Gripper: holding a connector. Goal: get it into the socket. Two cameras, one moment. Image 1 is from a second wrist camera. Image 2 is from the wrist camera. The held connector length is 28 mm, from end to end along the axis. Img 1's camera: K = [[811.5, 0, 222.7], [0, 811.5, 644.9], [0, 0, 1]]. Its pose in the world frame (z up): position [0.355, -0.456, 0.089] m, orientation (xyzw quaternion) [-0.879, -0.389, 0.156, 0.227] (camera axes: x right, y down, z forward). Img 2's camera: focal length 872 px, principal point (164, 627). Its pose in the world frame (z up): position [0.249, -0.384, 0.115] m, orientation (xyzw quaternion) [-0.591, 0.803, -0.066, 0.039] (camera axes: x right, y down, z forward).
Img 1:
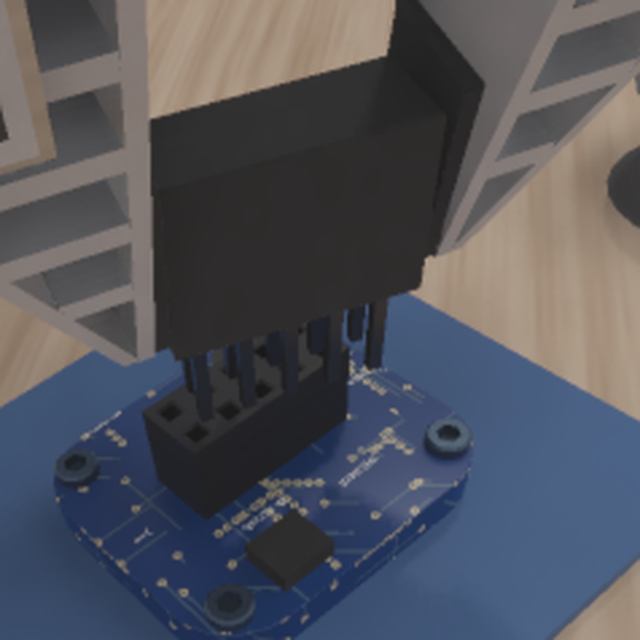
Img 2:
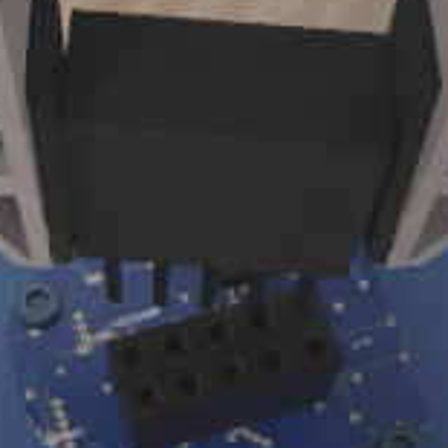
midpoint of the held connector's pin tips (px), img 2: (208, 282)
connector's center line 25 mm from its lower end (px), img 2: (226, 108)
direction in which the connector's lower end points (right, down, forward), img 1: [0.08, 0.49, 0.87]
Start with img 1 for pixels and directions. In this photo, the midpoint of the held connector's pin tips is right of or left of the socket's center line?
right
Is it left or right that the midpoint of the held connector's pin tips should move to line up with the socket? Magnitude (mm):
left, 4.2 mm
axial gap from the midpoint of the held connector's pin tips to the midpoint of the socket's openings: 4.0 mm
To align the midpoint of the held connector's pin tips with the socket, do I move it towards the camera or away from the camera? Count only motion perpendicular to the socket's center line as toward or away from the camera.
away
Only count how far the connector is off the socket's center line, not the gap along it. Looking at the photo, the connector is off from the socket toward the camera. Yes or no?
Yes
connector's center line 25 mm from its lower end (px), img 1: (277, 157)
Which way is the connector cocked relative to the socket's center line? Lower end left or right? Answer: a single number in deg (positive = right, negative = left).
-1
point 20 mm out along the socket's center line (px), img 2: (242, 248)
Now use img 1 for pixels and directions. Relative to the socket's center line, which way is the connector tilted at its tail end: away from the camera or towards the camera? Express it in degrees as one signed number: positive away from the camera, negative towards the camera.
-2
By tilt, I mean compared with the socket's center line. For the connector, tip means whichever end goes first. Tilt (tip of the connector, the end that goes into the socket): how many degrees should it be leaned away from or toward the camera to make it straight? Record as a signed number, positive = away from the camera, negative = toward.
-2°
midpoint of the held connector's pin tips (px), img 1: (282, 375)
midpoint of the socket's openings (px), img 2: (224, 350)
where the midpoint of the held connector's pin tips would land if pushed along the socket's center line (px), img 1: (283, 402)
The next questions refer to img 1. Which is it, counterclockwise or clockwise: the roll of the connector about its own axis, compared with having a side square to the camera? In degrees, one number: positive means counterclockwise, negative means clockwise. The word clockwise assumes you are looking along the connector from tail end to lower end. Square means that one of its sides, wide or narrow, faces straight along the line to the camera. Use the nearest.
20
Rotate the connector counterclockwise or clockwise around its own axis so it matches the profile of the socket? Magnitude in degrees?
counterclockwise, 22°
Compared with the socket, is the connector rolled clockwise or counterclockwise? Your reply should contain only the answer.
clockwise
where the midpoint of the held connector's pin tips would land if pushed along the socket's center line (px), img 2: (206, 301)
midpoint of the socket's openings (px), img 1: (247, 378)
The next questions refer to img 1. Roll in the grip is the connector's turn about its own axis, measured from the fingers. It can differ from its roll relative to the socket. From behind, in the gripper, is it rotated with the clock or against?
with
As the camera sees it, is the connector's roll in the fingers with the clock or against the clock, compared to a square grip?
with the clock
